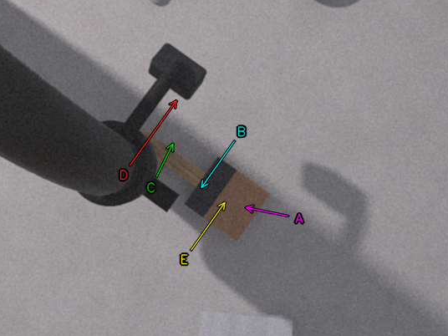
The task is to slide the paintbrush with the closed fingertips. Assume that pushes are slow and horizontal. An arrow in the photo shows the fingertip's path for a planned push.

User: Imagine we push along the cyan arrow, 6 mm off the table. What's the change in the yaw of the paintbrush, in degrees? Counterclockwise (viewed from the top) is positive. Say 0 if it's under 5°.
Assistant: 0
